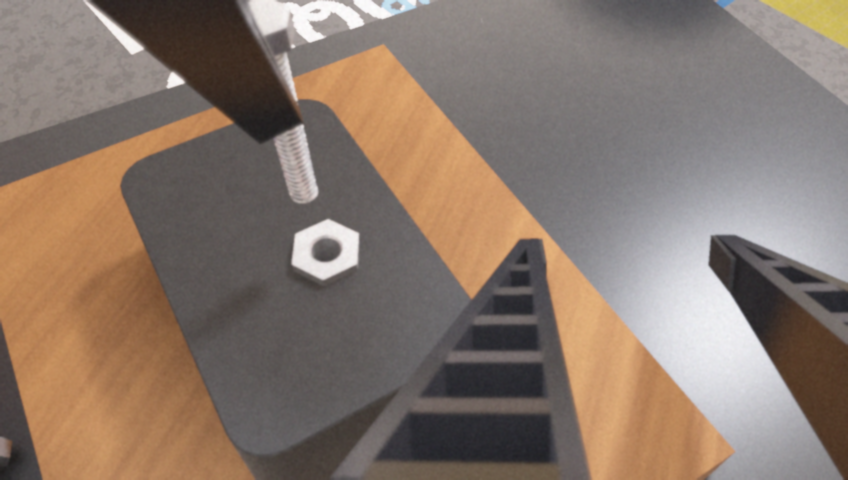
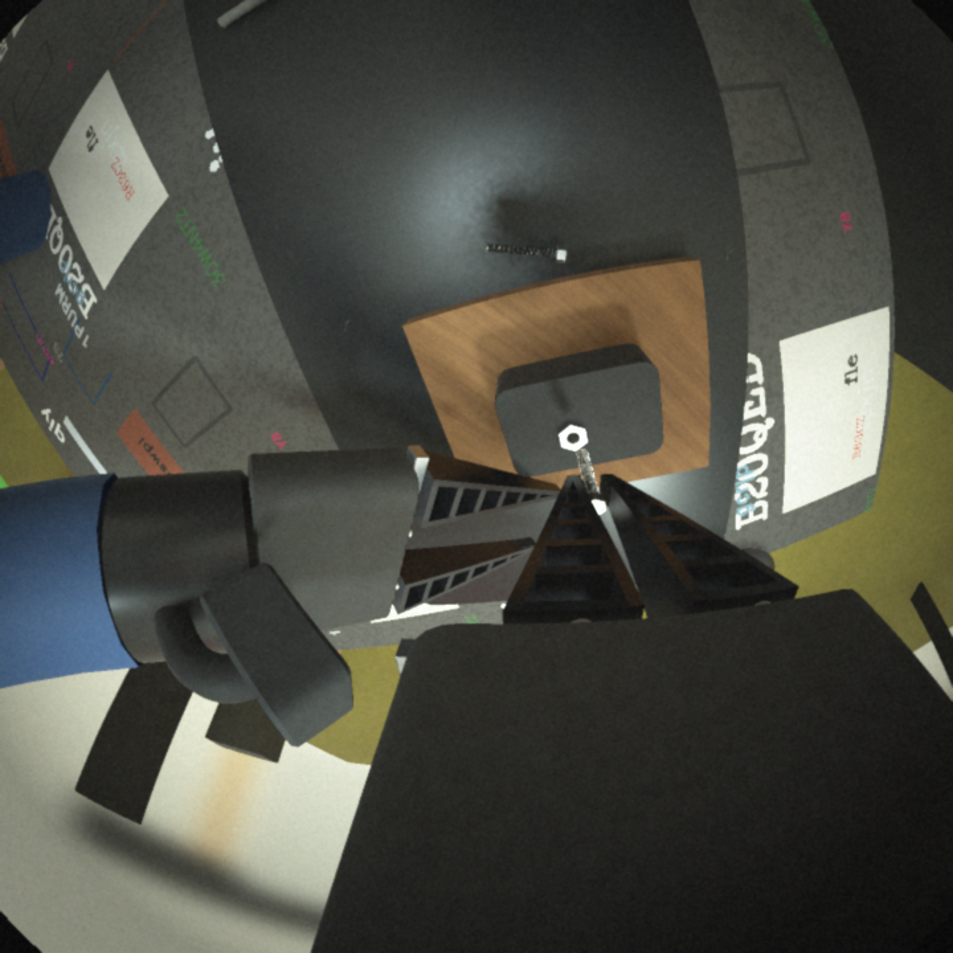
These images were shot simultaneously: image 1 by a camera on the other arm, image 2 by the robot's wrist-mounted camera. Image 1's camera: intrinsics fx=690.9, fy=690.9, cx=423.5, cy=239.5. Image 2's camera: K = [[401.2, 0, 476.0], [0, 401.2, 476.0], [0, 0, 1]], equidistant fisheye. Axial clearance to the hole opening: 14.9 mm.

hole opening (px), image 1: (325,248)
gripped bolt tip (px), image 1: (304,193)
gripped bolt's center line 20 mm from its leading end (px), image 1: (282,109)
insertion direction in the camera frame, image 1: [0.00, 0.59, 0.81]
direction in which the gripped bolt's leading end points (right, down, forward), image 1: [0.02, 0.59, 0.80]
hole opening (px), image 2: (573,438)
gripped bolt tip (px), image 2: (581,452)
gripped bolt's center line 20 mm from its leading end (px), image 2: (588,480)
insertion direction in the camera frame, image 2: [0.09, -0.60, 0.80]
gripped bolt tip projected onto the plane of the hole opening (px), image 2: (577,435)
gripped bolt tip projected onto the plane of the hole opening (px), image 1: (314,242)
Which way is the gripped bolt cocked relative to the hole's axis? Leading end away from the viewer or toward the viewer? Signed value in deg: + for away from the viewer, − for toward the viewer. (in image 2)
1.0
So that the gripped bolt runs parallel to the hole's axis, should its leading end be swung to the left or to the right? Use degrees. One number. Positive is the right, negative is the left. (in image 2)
1.2
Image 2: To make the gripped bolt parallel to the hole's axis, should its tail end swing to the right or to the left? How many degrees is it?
1.2° left
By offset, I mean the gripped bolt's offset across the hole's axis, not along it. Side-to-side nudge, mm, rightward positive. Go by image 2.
-2.4 mm
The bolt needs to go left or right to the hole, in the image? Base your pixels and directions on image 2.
Left
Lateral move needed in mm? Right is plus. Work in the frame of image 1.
1.8 mm
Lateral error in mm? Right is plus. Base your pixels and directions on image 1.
-1.8 mm
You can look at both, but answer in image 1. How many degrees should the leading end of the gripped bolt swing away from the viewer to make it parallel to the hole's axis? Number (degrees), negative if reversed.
0.9
